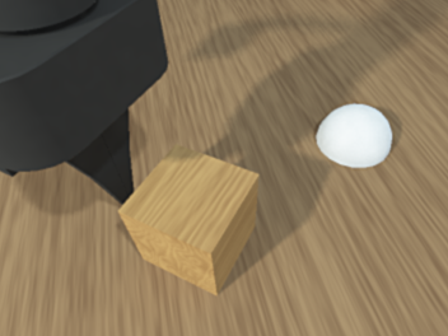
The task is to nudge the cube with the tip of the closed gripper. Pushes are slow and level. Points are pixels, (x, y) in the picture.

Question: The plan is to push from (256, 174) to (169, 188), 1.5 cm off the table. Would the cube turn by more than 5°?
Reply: Yes
